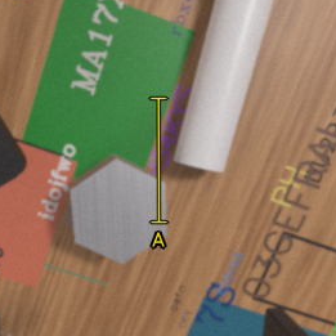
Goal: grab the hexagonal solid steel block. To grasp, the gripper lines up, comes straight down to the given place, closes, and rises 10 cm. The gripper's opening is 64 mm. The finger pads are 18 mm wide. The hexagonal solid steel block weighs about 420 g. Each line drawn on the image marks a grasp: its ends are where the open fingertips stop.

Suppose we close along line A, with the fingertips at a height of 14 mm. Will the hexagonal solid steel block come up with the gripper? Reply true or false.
false
